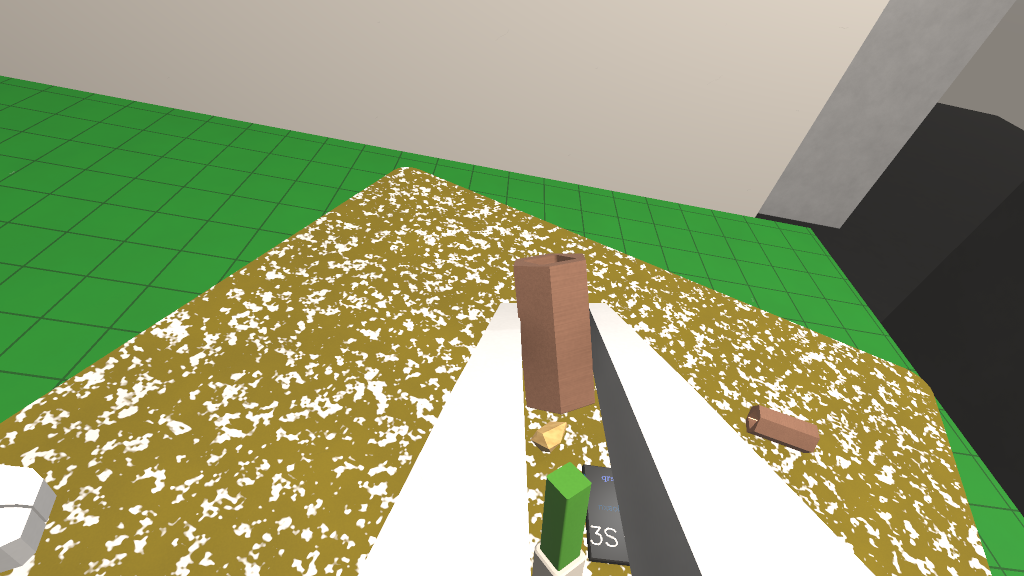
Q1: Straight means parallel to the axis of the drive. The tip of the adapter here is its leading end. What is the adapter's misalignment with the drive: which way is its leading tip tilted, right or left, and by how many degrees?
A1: Right, 10 degrees

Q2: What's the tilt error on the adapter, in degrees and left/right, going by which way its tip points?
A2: 10° right

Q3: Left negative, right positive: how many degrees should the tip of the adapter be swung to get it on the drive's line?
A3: -10°

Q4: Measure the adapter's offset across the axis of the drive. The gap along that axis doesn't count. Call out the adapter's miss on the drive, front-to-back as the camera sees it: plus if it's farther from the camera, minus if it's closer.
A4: +1.0 mm

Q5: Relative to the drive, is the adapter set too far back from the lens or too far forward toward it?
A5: Too far back from the lens, 1.0 mm.

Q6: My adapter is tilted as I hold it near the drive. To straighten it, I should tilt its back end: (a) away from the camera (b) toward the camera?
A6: b

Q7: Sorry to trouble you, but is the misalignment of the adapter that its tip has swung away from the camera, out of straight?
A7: No

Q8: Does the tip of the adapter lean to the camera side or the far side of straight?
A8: It leans to the camera side, by 16°.

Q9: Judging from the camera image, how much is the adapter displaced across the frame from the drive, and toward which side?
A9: 4.8 mm toward the left

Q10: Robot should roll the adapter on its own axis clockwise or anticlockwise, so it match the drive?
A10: anticlockwise

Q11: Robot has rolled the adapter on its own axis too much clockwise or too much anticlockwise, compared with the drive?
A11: clockwise

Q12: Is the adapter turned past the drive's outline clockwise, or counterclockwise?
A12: clockwise
